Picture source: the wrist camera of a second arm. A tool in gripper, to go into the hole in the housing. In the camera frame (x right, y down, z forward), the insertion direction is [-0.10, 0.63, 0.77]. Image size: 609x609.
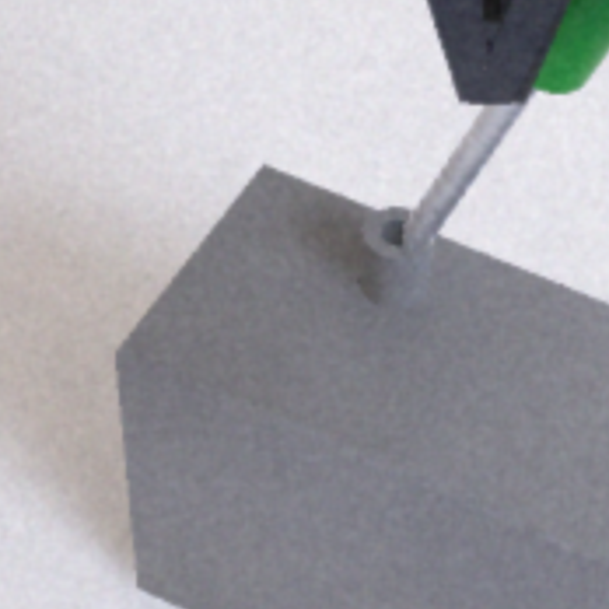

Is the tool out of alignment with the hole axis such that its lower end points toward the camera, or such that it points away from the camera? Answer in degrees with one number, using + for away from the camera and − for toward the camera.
+7
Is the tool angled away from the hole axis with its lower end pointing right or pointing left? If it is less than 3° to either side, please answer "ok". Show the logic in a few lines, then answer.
Lower end at (402, 255)
30 mm back along its center line: (529, 70)
If it were straight, that would be at (424, 15)
The difference has a component of 109.2 px right
At about 12.04 px/mm, that's 109.2 / 12.04 = 9.1 mm
Its back end leans asin(9.1 / 30) = 18° that way, so its lower end points left
Final answer: left
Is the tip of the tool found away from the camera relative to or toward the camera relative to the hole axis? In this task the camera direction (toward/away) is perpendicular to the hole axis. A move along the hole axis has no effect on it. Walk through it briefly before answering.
Lower end at (402, 255), hole at (398, 232)
Gap along the axis ≈ 7.8 mm
Pushed straight in, it lands at (398, 307)
Its miss has a component of 74.7 px toward the camera
Scale that way ≈ 7.44 px/mm
Offset = 74.7 / 7.44 = 10.0 mm
Final answer: toward
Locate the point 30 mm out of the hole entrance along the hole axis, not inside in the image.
(418, 7)
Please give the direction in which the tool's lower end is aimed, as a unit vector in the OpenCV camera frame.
[-0.39, 0.48, 0.79]
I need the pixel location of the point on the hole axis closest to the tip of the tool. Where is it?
(403, 179)
